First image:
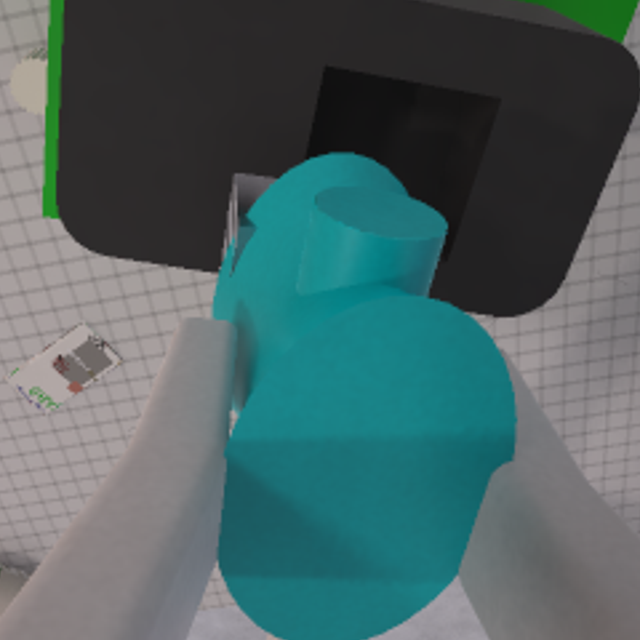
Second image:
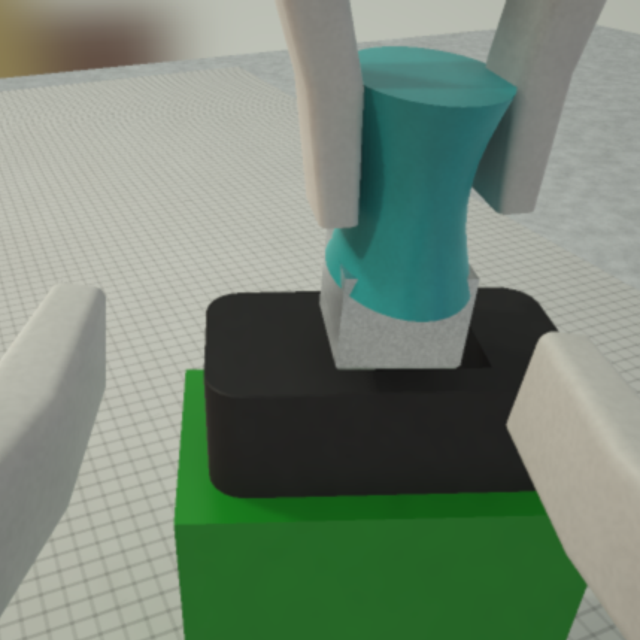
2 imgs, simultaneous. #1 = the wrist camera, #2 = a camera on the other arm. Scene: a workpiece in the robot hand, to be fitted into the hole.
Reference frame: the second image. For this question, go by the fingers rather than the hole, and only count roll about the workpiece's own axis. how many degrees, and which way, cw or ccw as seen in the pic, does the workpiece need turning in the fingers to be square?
3.0° ccw

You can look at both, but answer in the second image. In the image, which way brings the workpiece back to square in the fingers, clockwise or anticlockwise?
anticlockwise

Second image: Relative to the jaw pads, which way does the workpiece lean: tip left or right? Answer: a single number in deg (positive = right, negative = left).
-3.9

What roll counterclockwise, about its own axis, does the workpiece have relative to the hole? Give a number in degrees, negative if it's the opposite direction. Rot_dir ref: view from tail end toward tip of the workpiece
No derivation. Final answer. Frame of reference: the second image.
1.1

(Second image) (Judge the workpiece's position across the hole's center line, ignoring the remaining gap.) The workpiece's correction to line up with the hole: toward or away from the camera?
Away

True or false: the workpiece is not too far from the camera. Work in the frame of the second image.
True

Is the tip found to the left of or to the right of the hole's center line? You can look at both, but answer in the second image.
left

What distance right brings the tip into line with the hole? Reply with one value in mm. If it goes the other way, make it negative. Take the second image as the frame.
6.4

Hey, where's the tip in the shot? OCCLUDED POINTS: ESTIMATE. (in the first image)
[303, 260]

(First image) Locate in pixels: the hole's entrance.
[390, 171]

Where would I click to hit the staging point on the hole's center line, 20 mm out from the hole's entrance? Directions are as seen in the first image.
[418, 230]

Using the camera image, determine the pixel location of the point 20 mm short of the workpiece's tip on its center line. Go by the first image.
[322, 338]

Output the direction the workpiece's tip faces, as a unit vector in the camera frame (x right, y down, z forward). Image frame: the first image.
[-0.05, -0.55, 0.83]

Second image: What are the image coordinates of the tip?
[384, 337]

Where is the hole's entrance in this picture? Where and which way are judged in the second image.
[419, 336]

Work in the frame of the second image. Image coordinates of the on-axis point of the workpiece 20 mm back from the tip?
[400, 235]

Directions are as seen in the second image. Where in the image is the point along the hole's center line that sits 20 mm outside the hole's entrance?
[432, 245]

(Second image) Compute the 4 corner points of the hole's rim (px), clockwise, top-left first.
[354, 309], [460, 307], [492, 367], [372, 370]

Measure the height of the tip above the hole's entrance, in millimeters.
7.3

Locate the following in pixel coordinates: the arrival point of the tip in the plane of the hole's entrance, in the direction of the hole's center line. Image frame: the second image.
[380, 369]

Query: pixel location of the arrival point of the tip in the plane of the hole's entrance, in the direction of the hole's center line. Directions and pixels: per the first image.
[300, 238]
